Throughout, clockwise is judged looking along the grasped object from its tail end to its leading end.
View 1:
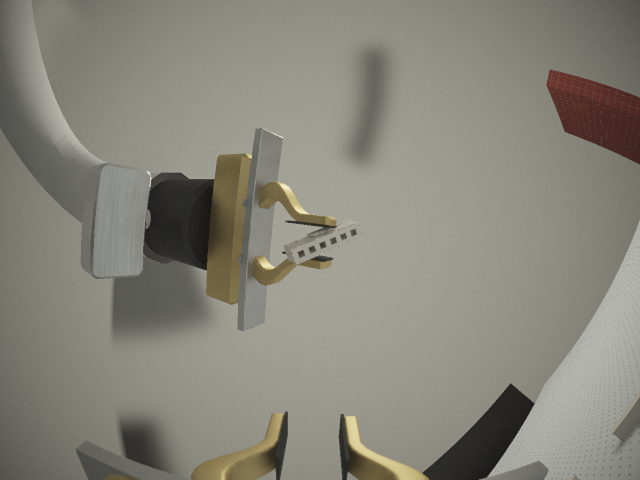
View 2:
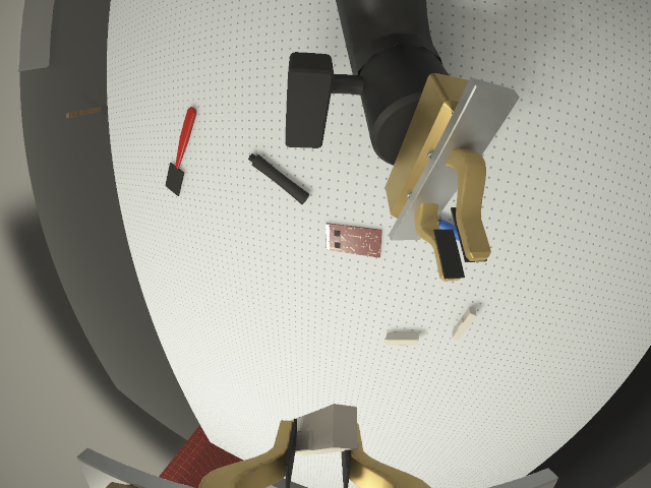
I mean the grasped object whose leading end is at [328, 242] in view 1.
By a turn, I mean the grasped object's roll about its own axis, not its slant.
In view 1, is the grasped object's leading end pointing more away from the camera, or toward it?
toward
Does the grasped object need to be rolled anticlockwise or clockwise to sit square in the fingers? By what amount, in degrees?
anticlockwise, 26°
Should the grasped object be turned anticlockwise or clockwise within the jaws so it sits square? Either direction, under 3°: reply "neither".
anticlockwise
